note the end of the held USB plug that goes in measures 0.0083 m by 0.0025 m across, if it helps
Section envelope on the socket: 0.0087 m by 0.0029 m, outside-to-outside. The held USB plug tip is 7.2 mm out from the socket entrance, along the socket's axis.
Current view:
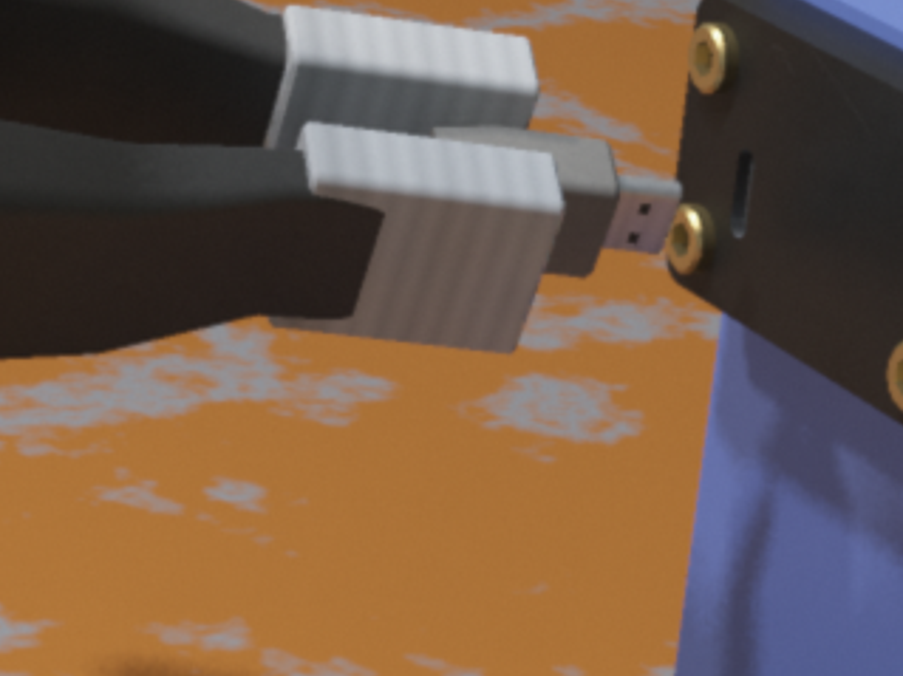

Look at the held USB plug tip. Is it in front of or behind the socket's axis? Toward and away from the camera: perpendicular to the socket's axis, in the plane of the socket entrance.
behind

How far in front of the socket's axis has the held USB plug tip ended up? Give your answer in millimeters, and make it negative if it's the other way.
-2

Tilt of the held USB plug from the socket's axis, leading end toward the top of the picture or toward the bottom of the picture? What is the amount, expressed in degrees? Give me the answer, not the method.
down, 10 degrees

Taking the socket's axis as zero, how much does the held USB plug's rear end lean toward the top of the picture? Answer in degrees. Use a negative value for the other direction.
10

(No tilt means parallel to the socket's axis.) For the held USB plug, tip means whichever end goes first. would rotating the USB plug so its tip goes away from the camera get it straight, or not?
yes

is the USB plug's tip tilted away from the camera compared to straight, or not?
no

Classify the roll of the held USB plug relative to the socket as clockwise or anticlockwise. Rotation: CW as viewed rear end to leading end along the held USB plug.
clockwise

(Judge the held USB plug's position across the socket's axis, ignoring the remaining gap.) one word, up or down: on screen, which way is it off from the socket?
down

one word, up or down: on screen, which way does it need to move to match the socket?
up
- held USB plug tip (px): [670, 219]
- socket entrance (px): [742, 193]
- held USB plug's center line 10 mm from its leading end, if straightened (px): [579, 223]
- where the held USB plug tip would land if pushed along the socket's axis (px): [734, 215]
